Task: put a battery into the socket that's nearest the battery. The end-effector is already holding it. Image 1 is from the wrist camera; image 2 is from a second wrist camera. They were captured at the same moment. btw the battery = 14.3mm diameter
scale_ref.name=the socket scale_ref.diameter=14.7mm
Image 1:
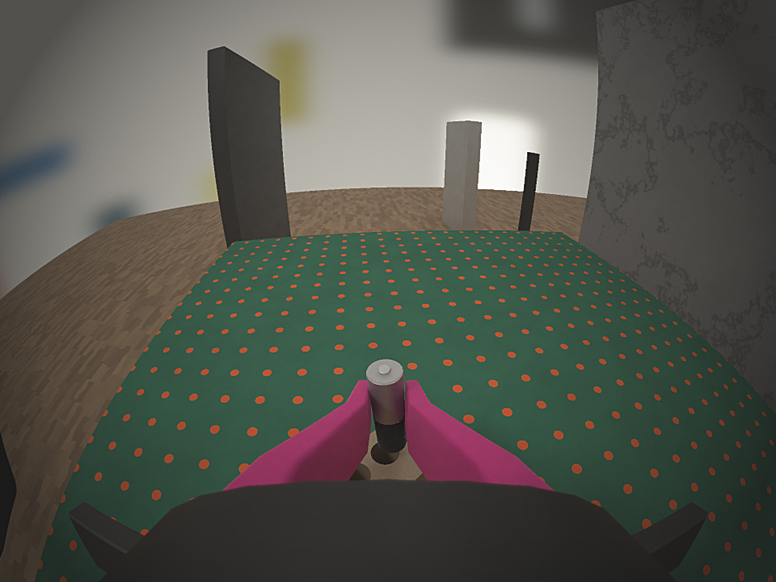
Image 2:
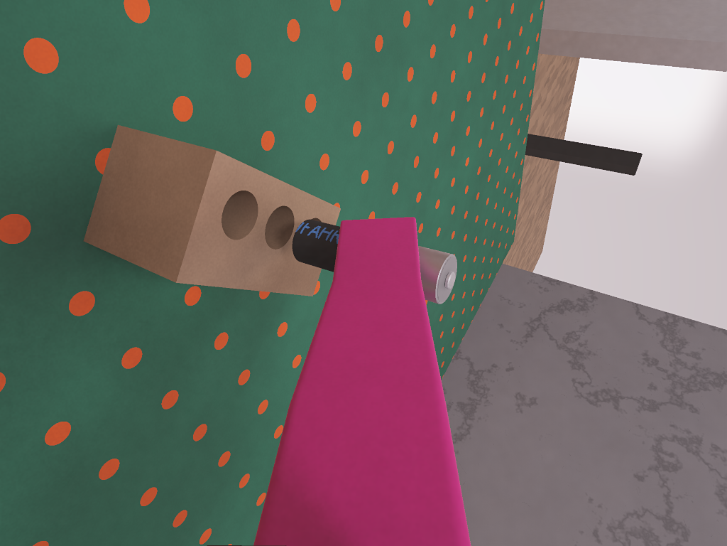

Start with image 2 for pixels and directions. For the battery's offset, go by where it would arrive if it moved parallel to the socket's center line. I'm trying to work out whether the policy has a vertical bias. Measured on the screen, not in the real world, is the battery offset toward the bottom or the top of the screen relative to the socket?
Bottom
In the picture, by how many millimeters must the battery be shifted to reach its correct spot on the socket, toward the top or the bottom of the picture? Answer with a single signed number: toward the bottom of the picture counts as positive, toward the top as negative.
-1.4 mm
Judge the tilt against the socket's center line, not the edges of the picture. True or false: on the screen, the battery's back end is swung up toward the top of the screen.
True
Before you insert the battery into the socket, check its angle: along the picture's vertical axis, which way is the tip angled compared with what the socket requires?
Down
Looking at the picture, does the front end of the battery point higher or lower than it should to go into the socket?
lower
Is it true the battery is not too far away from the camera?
No
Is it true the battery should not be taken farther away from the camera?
Yes
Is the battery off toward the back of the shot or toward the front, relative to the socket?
Toward the back
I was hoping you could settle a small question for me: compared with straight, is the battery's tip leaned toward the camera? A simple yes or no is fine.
No
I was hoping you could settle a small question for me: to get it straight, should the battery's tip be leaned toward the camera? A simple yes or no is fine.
Yes
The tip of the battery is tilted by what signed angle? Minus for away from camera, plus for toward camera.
-3°
